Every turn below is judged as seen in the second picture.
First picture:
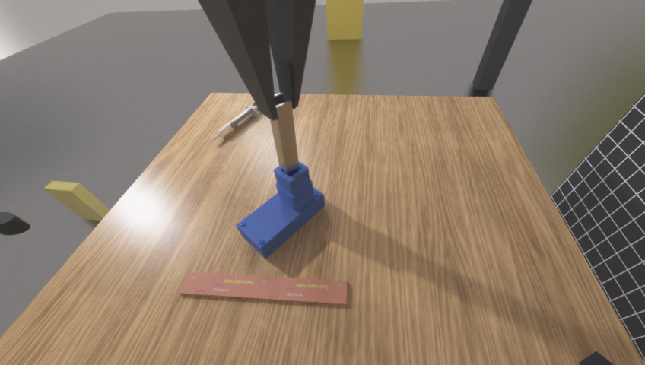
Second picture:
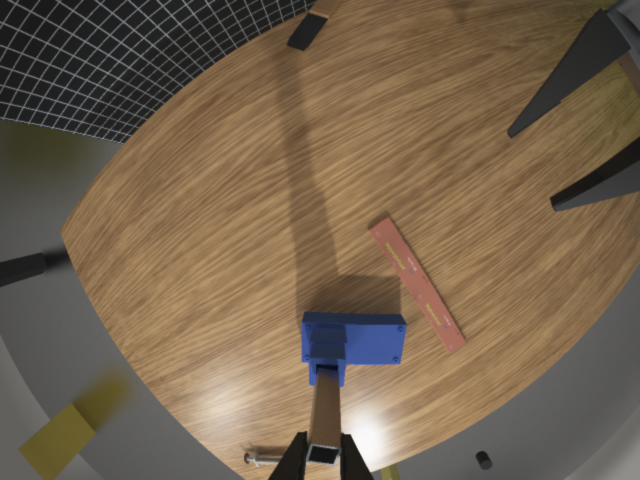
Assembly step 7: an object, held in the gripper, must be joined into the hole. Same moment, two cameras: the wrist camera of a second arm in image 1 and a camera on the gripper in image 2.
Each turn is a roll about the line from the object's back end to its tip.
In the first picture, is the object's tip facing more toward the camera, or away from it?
away
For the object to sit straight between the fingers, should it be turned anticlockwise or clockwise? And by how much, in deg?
10 degrees anticlockwise
